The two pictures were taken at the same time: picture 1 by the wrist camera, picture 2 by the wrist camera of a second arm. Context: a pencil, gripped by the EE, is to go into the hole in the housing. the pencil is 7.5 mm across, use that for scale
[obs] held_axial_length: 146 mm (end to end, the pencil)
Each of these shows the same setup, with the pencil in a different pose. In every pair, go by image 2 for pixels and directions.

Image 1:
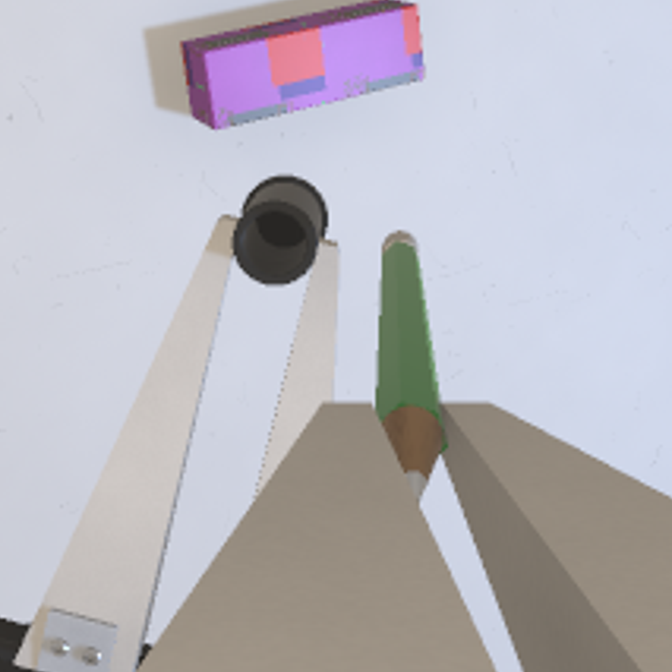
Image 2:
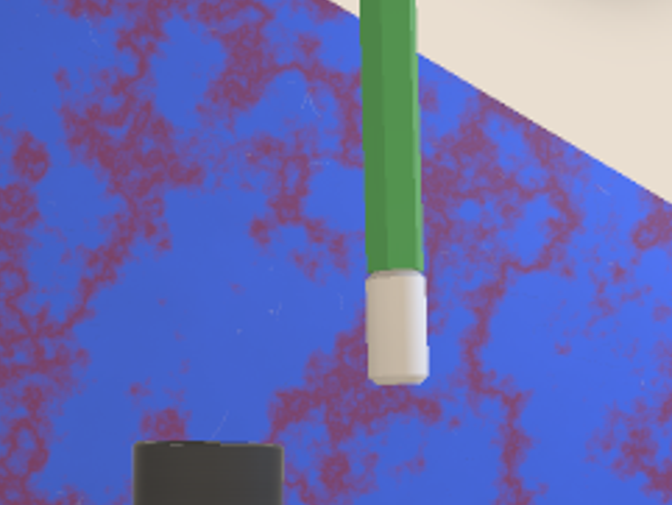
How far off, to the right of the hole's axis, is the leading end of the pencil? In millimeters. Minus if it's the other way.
23.5
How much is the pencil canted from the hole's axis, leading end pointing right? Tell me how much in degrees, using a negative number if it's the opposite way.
2
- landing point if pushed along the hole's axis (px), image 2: x=397, y=445

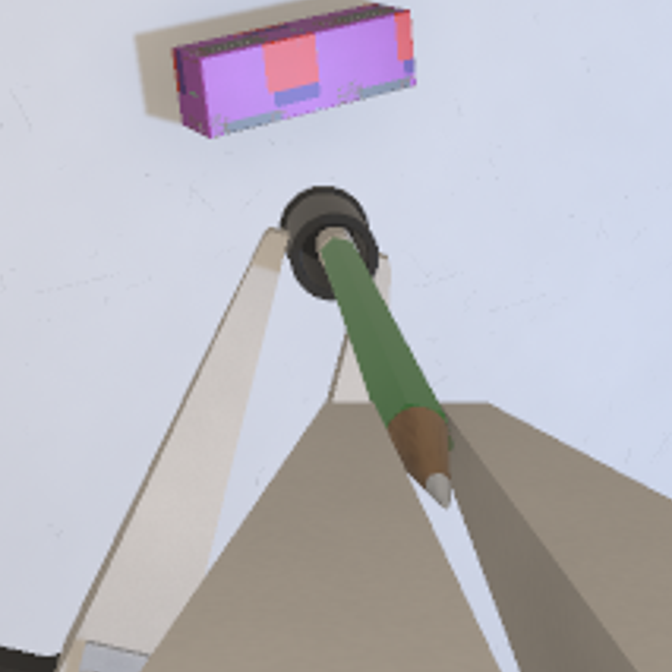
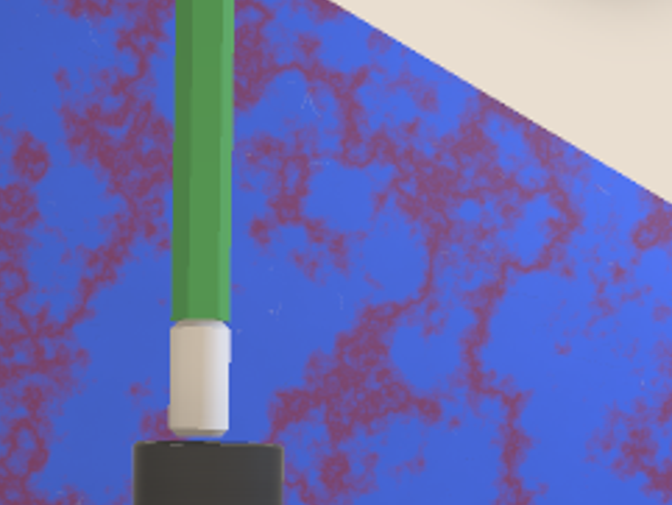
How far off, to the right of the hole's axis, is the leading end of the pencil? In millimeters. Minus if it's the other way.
-1.2
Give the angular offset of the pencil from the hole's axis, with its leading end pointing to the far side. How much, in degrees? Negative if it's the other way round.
0
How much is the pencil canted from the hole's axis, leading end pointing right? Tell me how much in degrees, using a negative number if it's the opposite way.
0
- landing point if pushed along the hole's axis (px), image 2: x=198, y=442

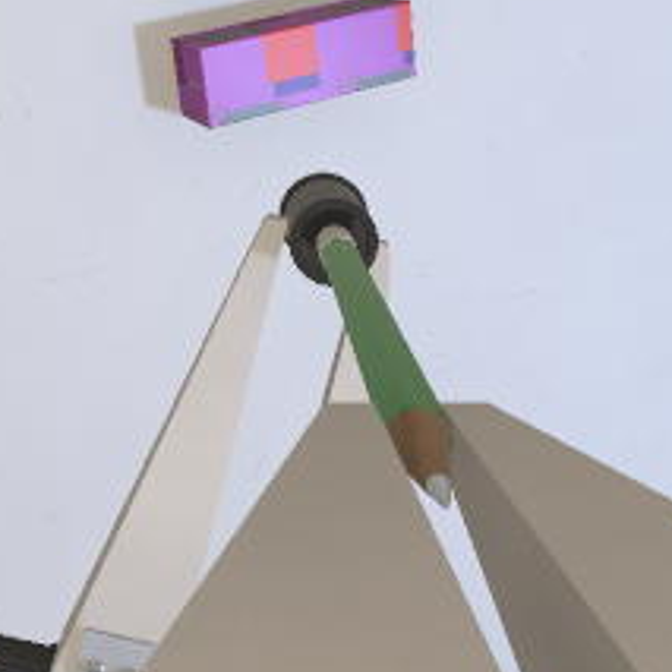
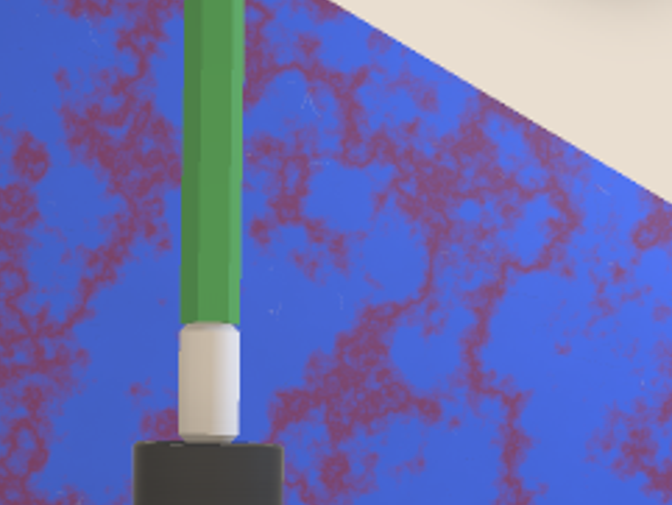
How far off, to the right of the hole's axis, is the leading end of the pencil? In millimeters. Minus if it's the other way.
0.0
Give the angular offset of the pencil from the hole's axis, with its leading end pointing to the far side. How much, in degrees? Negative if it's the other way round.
0
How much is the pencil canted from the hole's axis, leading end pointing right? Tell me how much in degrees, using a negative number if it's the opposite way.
0
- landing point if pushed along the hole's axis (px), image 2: x=207, y=443
